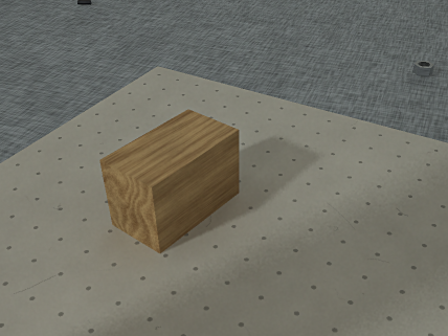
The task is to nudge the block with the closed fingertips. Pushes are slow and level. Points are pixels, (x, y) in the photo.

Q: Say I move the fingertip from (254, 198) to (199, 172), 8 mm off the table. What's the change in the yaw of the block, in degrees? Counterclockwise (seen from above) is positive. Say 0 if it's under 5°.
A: 37
